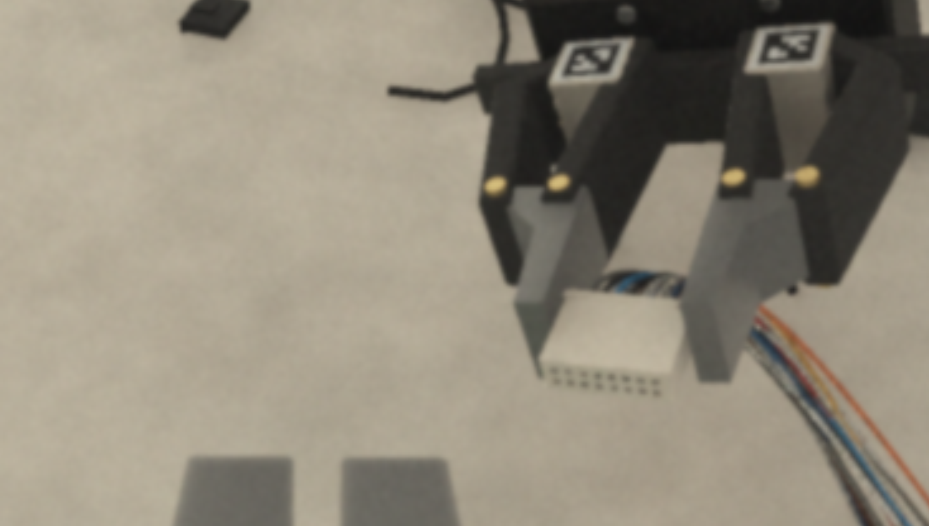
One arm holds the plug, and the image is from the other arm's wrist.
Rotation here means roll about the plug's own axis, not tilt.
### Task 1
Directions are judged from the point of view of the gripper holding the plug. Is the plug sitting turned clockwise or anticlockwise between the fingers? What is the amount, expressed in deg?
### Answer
Anticlockwise, 5°
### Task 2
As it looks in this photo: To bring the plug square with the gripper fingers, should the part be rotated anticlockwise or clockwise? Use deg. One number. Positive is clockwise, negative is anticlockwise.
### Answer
-5
